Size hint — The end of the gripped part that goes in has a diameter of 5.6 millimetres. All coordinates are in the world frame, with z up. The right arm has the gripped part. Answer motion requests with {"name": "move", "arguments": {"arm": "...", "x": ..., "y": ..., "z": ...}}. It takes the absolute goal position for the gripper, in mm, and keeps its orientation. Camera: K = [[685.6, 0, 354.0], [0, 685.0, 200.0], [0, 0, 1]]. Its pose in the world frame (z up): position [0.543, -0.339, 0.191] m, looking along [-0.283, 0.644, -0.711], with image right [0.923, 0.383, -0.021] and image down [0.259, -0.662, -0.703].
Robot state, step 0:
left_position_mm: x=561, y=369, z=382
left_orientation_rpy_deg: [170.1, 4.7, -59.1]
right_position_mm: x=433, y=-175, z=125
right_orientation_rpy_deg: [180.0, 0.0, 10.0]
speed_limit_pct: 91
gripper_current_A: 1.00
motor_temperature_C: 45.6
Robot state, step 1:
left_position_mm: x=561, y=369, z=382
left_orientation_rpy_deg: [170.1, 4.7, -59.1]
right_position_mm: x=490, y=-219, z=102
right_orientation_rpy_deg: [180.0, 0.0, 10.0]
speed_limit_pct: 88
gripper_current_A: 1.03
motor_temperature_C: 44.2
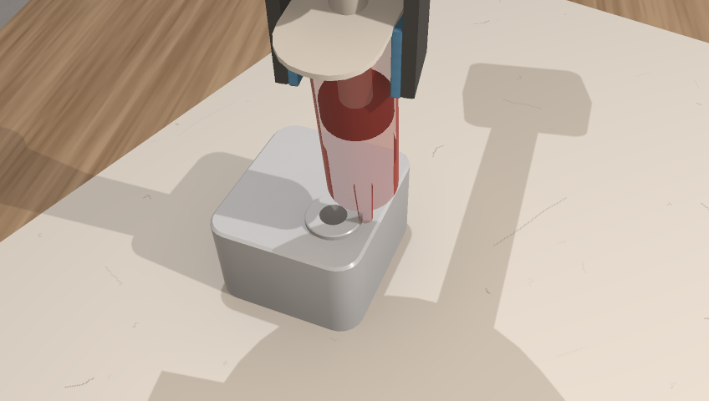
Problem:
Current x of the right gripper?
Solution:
490 mm
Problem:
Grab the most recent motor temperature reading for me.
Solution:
44.2 C
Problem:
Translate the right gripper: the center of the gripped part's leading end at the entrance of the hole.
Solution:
{"name": "move", "arguments": {"arm": "right", "x": 480, "y": -221, "z": 101}}
